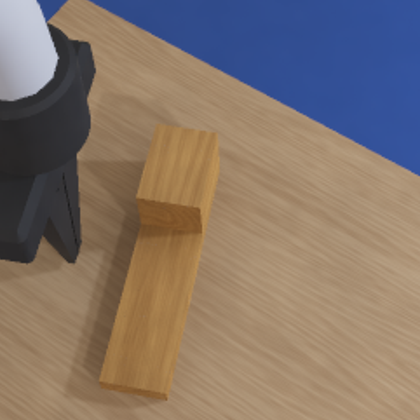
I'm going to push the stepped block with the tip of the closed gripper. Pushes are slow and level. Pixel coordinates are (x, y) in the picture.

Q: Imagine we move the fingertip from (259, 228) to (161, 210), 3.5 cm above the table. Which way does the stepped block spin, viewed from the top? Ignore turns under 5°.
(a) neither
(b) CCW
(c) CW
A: a
